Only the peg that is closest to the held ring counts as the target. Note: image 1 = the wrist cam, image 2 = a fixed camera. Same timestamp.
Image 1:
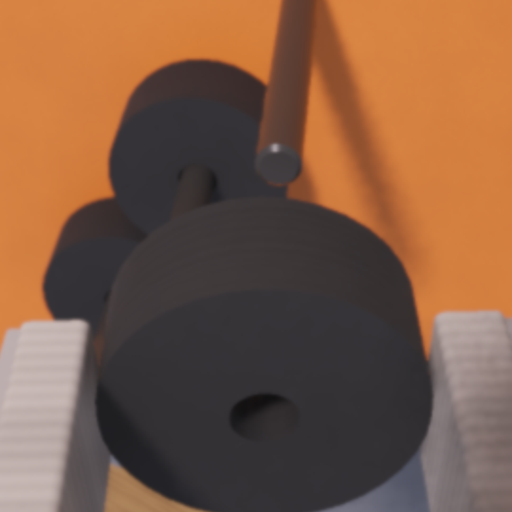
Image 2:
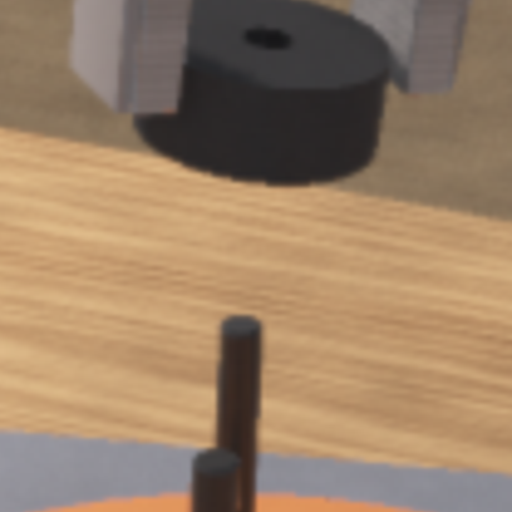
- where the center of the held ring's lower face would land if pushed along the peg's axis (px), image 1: (281, 170)
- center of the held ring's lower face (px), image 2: (254, 133)

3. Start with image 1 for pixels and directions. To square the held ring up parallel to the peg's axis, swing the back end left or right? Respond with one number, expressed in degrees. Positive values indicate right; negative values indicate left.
-6

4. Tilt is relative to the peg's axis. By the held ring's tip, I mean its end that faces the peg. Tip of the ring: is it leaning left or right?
Left.
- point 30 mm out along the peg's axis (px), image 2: (248, 166)
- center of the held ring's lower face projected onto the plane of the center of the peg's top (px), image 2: (246, 323)
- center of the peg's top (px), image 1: (278, 167)
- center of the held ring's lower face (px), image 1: (262, 323)
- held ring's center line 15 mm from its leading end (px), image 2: (266, 50)
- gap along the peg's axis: 36.3 mm
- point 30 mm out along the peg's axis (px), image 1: (262, 290)
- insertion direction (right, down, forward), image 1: [0.08, -0.73, 0.68]
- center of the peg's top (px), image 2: (241, 322)

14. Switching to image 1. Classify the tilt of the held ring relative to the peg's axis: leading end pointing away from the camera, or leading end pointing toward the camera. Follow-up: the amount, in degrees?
away, 1 degree
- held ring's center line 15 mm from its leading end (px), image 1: (264, 405)
